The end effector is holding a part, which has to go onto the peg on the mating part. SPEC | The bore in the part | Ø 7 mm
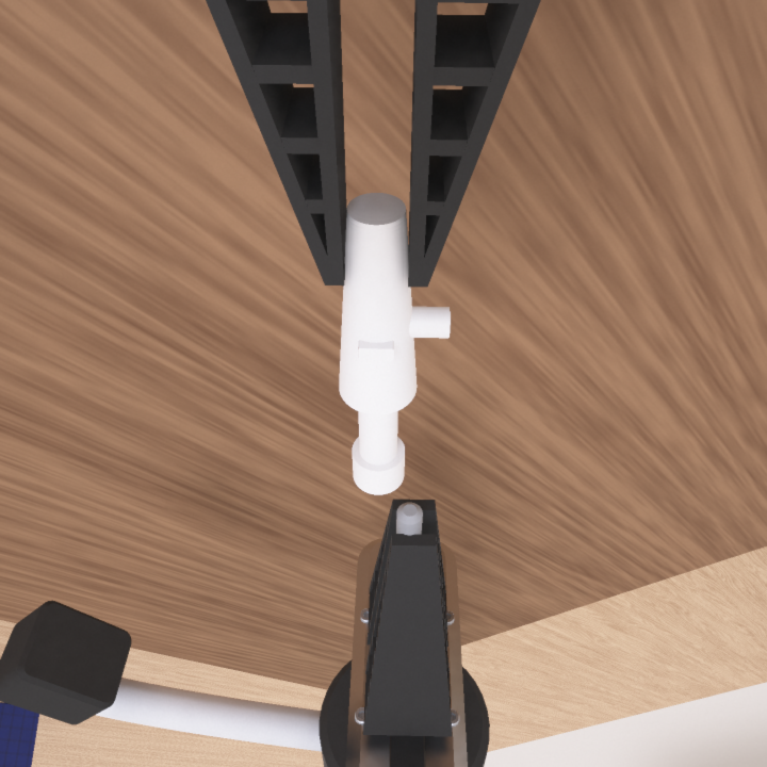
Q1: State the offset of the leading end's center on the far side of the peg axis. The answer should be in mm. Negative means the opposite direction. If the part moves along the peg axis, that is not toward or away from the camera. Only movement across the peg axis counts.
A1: 2
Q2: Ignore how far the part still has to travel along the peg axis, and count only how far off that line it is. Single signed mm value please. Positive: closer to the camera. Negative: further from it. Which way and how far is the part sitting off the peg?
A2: -2
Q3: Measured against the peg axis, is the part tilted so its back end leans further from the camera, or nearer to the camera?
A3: Further
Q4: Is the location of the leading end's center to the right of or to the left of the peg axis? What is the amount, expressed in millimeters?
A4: Left, 8 mm
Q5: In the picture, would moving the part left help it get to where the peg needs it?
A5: No
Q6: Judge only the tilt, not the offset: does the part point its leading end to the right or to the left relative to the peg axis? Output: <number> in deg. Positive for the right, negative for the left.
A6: 0
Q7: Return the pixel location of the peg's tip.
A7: (409, 510)
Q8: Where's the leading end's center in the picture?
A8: (378, 474)
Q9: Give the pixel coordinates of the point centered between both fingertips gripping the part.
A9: (377, 267)
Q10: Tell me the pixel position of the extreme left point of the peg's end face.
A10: (402, 510)
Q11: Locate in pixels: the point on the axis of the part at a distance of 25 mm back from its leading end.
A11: (378, 403)
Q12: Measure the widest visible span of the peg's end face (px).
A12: 14 px
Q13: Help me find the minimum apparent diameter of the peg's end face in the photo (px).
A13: 12 px
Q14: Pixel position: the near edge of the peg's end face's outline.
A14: (409, 516)
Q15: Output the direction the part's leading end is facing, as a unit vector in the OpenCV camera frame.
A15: [0.00, 0.70, 0.71]
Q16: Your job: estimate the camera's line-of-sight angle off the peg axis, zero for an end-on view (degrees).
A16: 32°
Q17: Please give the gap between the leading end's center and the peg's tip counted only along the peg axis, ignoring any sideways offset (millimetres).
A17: 12 mm
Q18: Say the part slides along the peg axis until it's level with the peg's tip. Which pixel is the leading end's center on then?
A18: (378, 502)
